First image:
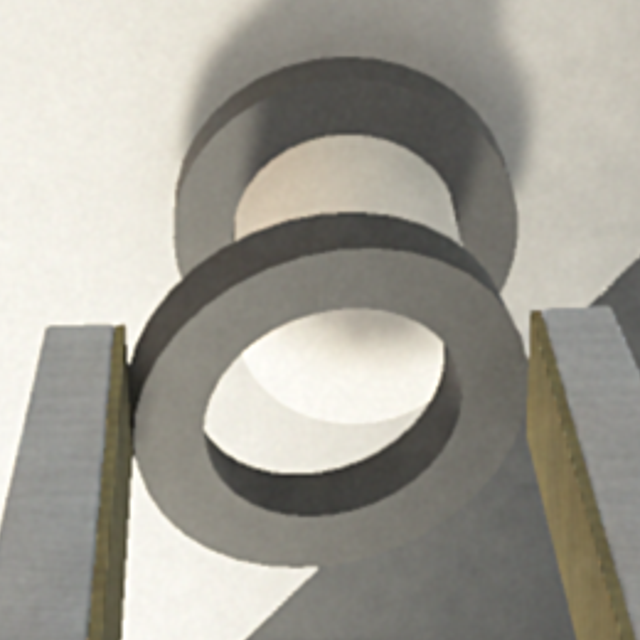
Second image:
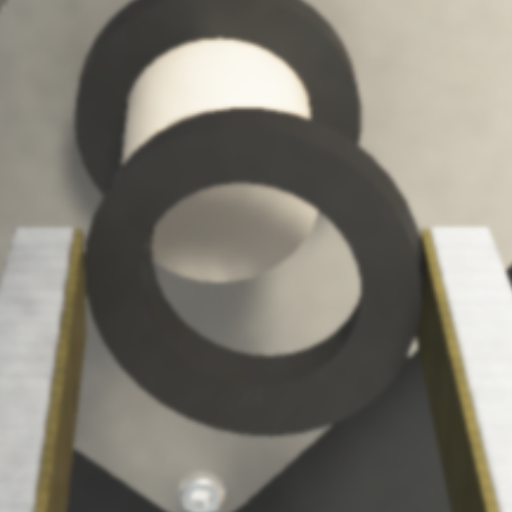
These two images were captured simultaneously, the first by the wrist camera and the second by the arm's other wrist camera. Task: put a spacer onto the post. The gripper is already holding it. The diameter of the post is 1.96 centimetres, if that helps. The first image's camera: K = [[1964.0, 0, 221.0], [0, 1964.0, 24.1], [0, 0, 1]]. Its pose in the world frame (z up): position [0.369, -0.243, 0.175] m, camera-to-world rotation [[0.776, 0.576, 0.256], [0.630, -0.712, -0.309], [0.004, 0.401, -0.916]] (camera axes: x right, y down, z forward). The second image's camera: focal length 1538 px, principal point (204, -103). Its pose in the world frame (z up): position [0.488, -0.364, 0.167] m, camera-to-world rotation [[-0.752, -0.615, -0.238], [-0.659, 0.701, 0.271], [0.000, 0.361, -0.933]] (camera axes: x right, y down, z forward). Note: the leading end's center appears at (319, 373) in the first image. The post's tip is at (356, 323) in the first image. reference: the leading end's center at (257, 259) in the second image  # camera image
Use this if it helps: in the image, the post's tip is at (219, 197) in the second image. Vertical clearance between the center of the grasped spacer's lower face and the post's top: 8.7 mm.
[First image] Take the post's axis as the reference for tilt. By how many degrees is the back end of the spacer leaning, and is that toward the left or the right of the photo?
9.8°, toward the right.
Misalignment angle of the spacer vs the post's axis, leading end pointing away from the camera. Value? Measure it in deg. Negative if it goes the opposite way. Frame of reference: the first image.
-6.7
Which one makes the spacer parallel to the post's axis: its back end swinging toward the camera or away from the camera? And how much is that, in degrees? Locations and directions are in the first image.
Toward, 6.7°
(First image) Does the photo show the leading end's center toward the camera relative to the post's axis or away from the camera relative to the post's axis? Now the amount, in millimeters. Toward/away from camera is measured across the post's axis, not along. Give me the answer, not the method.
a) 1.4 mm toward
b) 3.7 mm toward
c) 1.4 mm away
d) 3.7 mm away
a
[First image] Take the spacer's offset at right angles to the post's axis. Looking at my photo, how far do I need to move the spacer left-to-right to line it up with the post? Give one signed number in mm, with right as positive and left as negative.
+3.4 mm
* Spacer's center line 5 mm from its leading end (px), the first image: (334, 415)
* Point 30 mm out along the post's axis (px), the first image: (386, 562)
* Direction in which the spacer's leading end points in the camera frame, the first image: [-0.19, -0.48, 0.86]
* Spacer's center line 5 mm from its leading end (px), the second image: (249, 285)
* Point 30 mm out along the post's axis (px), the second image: (222, 402)
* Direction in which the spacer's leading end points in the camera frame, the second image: [0.18, -0.26, 0.95]
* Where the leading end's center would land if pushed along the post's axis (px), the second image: (254, 207)
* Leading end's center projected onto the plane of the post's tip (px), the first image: (314, 313)
